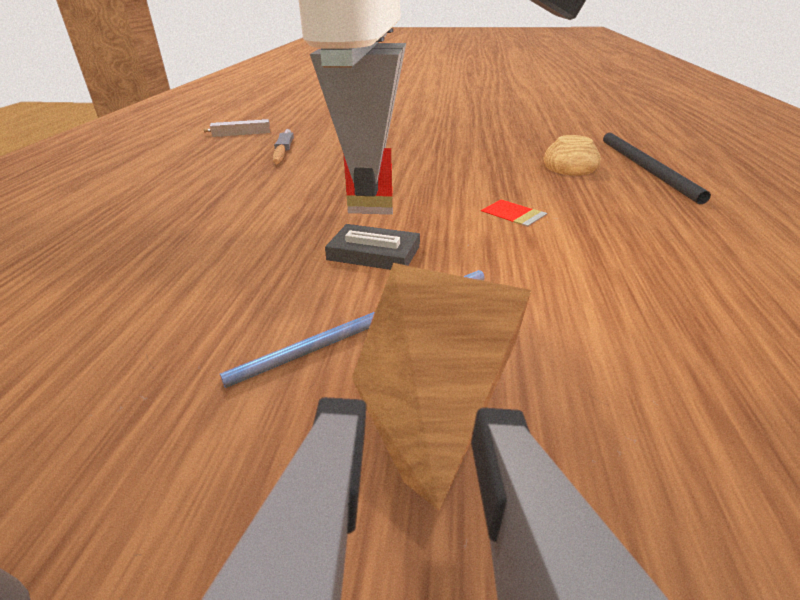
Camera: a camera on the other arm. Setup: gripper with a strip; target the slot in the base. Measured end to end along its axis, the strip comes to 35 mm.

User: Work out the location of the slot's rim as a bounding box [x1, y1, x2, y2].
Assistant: [350, 232, 395, 239]
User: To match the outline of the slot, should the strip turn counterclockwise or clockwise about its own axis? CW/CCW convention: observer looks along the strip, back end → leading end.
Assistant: clockwise
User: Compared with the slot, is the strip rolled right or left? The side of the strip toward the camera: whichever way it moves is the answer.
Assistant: right
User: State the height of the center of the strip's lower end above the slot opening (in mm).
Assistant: 11.6
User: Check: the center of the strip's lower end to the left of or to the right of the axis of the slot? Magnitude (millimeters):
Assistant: 0.5 mm left
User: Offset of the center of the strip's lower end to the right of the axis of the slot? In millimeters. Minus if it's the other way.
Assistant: -0.5
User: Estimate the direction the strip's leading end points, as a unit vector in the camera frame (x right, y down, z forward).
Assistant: [0.01, 0.82, 0.57]
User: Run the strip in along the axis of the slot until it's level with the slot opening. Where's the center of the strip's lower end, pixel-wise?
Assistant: [371, 233]
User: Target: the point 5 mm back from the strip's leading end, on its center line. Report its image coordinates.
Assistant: [369, 204]
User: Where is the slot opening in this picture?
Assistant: [372, 235]
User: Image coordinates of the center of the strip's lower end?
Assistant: [370, 213]
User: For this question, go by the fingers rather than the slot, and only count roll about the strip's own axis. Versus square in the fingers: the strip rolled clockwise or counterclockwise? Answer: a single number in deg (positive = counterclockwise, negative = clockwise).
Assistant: 0
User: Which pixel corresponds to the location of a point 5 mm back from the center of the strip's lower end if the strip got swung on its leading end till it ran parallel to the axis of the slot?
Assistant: [369, 204]
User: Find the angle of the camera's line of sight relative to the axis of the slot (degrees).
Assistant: 63
